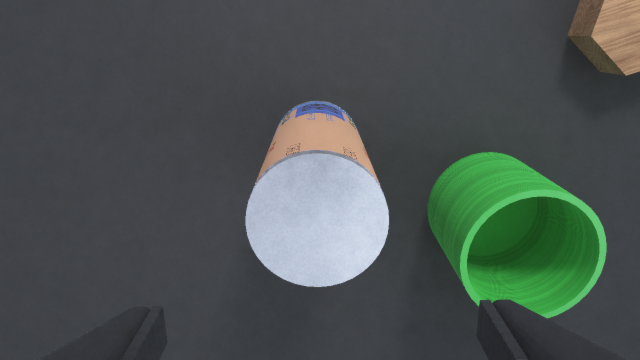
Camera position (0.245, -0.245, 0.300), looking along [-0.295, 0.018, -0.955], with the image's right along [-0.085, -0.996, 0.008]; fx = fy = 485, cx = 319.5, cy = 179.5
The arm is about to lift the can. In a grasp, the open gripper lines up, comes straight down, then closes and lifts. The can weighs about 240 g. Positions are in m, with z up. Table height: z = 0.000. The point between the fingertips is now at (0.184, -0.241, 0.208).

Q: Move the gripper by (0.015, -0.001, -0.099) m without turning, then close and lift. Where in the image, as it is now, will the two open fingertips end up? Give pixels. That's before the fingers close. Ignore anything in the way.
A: (233, 150) and (401, 147)

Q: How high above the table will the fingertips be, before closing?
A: 0.110 m

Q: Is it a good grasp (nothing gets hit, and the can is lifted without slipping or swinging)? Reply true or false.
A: false

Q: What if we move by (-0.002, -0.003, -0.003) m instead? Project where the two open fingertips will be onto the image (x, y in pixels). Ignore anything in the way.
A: (185, 325) and (487, 319)

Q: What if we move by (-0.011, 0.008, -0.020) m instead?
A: (166, 315) and (422, 310)

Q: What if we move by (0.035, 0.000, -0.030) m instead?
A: (175, 137) and (441, 132)

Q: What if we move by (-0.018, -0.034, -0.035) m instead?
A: (326, 299) and (555, 295)

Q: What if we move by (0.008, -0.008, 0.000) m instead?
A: (195, 288) and (514, 281)

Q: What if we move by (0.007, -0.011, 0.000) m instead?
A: (210, 289) and (529, 283)
